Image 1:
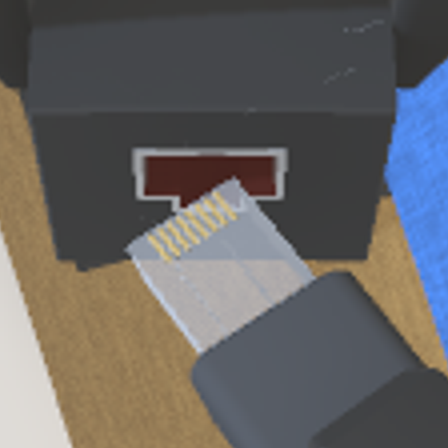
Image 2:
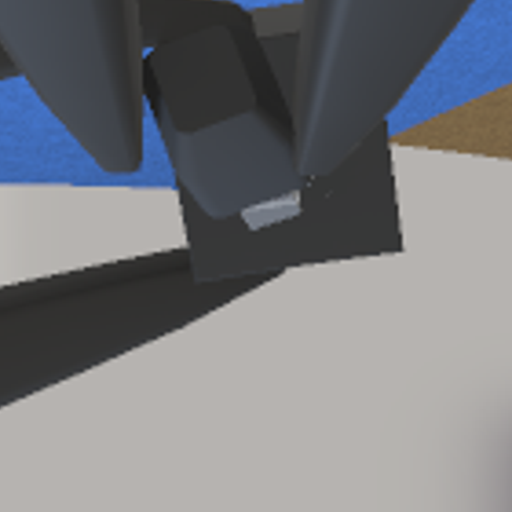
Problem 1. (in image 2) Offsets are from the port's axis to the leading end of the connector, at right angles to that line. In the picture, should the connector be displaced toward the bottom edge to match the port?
No
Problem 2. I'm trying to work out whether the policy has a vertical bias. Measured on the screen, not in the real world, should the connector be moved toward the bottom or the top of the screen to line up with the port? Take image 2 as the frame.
Top
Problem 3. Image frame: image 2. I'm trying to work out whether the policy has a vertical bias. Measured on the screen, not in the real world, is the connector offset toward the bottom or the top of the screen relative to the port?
Bottom
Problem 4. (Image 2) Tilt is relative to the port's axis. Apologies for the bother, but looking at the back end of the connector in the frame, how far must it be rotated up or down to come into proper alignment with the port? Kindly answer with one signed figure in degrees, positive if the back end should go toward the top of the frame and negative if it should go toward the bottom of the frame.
-30°
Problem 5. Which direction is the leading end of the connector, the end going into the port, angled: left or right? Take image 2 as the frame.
right
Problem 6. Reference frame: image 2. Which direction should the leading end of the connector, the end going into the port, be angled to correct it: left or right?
left
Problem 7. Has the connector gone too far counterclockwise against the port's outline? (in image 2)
Yes
